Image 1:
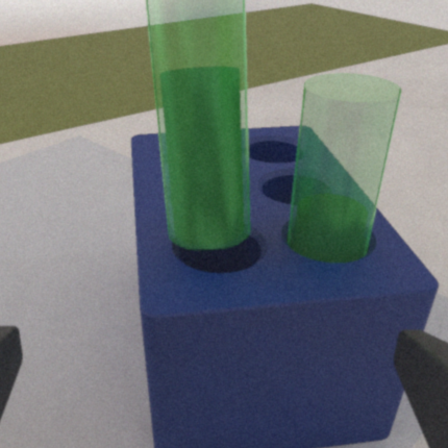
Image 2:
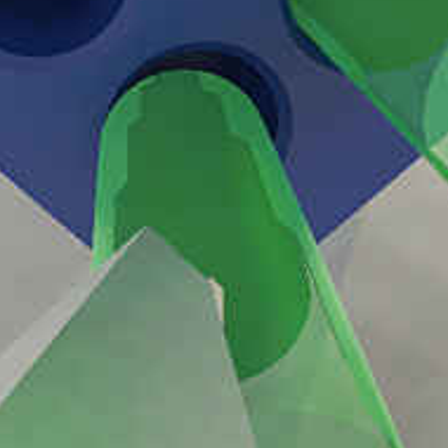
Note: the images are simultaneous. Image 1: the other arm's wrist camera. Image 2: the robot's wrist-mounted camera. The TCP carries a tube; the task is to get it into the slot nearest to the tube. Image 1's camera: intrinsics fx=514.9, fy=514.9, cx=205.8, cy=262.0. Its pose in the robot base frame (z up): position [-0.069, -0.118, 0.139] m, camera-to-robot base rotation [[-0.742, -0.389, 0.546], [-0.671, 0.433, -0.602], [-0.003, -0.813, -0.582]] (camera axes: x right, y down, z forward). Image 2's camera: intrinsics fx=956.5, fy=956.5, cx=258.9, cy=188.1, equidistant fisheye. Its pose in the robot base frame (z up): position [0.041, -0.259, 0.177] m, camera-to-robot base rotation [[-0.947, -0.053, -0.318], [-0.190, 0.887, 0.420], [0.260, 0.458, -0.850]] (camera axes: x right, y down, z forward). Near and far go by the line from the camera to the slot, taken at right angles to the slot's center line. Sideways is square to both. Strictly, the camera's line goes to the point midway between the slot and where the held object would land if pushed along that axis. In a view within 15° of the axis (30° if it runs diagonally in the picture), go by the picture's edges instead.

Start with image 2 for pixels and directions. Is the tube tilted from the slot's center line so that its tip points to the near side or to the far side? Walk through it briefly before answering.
If it were straight, the tube would be seen about 28° from end-on
It's seen about 20° from end-on
Its tail end leans 28 - 20 = 8° to the near side, so its tip points to the far side
Answer: Far side
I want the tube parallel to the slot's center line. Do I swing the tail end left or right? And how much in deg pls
Right, 5 degrees
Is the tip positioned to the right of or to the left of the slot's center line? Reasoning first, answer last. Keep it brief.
Tip at (183, 148), slot at (199, 133)
Gap along the axis ≈ 2.6 mm
Pushed straight in, it lands at (179, 140)
Its miss has a component of 21.0 px left
Scale that way ≈ 7.3 px/mm
Offset = 21.0 / 7.3 = 2.9 mm
Answer: Left
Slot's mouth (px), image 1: (219, 244)
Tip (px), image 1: (209, 235)
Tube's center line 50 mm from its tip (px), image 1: (197, 38)
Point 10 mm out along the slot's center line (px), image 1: (220, 213)
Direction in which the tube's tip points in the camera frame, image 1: [0.06, 0.89, 0.45]
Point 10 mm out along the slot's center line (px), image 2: (215, 165)
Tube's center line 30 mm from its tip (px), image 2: (199, 244)
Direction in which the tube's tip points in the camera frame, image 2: [-0.13, -0.37, 0.92]
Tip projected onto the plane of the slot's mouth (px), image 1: (209, 243)
